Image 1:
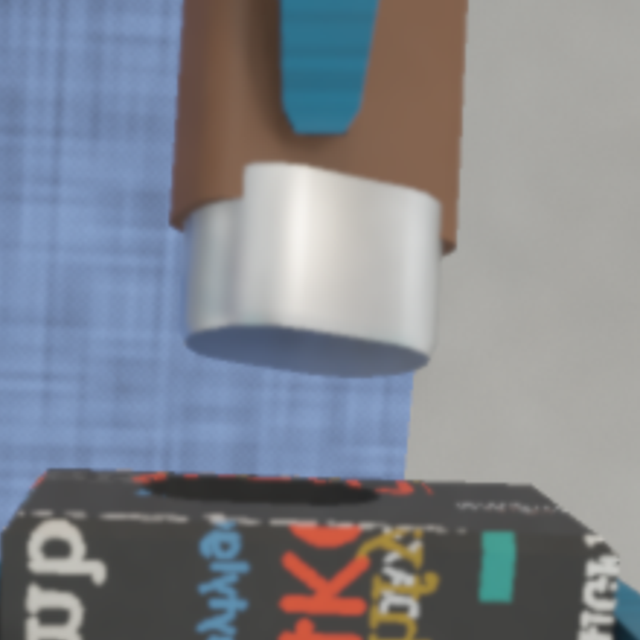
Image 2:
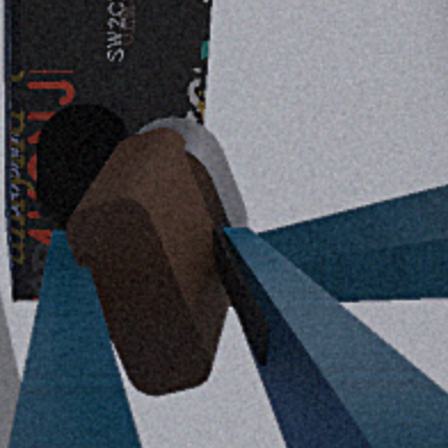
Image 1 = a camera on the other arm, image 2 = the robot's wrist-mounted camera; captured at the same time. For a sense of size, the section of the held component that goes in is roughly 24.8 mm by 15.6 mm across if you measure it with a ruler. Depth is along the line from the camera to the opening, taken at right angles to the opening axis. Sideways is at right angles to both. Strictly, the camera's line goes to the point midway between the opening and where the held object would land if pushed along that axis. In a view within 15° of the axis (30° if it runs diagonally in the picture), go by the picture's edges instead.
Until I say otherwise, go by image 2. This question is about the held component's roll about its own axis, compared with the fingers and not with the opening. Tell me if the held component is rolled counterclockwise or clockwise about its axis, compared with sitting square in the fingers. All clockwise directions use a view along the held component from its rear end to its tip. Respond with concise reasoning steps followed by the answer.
Across its tip, its midline runs from (142, 204) to (232, 175)
Square in the fingers, that would run from (139, 186) to (235, 194)
So it's rolled about 24° counterclockwise
Final answer: counterclockwise
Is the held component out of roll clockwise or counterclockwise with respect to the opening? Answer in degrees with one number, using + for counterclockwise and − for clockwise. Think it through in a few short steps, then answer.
Across its tip, its midline runs from (142, 204) to (232, 175)
Matched to the opening, that would run from (139, 185) to (235, 195)
So it's rolled about 24° counterclockwise
Final answer: 24
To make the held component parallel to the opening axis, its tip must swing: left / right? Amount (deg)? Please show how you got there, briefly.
Tip at (186, 190)
30 mm back along its center line: (153, 267)
If it were straight, that would be at (227, 275)
The difference has a component of 67.2 px left
At about 7.72 px/mm, that's 67.2 / 7.72 = 8.7 mm
Its rear end leans asin(8.7 / 30) = 17° that way, so its tip points right
Final answer: left, 17 deg
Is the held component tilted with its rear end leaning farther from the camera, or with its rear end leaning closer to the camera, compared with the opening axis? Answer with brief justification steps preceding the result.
Tip at (186, 190)
30 mm back along its center line: (153, 267)
If it were straight, that would be at (227, 275)
The difference has a component of 26.1 px closer to the camera
At about 6.73 px/mm, that's 26.1 / 6.73 = 3.9 mm
Its rear end leans asin(3.9 / 30) = 7° that way, so its tip points farther from the camera
Final answer: closer
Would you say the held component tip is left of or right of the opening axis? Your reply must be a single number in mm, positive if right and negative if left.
14.6
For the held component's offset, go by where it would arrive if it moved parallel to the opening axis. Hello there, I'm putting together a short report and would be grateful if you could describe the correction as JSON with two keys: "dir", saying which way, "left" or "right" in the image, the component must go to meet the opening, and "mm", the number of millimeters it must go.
{"dir": "left", "mm": 14.6}
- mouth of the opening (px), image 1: (259, 490)
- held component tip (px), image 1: (306, 352)
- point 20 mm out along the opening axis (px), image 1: (269, 295)
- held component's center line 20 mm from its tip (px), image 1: (318, 143)
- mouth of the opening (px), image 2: (83, 174)
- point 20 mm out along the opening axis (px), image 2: (95, 221)
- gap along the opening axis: 15.5 mm
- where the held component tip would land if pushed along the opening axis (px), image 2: (170, 156)
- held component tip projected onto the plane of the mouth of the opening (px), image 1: (297, 516)
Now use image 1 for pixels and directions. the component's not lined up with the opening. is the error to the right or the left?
to the right
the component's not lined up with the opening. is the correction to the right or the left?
to the left
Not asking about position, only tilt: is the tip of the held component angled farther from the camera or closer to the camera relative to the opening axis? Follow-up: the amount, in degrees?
closer, 19 deg
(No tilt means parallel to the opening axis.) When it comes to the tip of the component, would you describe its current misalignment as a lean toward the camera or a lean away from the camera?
Toward
